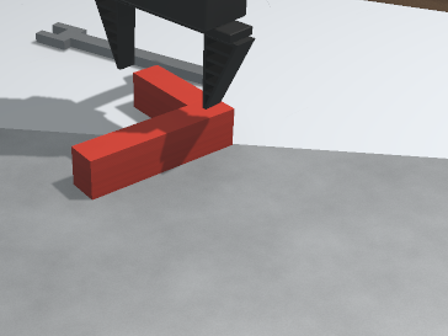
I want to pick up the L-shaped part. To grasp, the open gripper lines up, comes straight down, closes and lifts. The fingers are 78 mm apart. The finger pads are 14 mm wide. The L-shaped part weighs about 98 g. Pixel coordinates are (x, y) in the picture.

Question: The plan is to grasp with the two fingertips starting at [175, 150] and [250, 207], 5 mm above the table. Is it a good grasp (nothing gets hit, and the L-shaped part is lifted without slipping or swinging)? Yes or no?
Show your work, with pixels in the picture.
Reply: Way in: a finger hits the L-shaped part at [185, 118].
Answer: No
